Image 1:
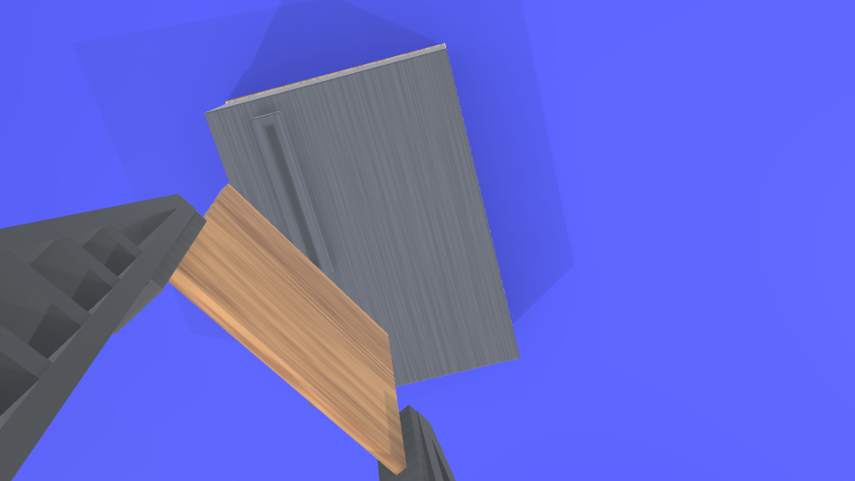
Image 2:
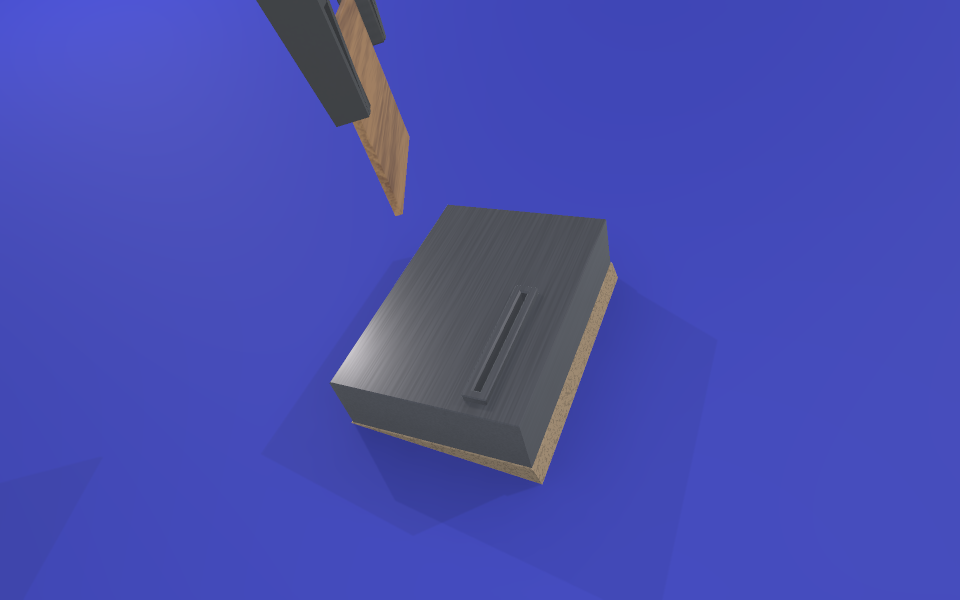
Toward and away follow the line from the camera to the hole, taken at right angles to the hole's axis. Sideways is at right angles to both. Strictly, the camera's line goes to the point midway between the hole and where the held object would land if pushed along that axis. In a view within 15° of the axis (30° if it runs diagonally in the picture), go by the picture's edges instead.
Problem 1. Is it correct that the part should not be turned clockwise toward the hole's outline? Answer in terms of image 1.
No

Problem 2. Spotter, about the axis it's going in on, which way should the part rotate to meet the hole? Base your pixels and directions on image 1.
Clockwise

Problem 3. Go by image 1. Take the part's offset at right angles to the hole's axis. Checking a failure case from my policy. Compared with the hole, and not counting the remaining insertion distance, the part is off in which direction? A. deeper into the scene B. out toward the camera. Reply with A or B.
B

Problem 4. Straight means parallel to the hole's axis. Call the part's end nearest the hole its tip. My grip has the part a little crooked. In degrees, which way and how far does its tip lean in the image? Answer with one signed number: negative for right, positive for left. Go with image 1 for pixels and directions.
6°

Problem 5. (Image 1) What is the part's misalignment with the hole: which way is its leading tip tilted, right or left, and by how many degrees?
Left, 6 degrees

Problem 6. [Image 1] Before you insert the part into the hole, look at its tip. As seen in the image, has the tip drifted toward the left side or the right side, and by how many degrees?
The left side, 6 degrees

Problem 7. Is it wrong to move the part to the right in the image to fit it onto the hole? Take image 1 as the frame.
Yes

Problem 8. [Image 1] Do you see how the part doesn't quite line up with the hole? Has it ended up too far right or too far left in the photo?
It's ended up too far right.

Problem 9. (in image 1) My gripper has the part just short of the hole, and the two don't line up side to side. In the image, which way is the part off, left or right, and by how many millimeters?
Right, 12.0 mm
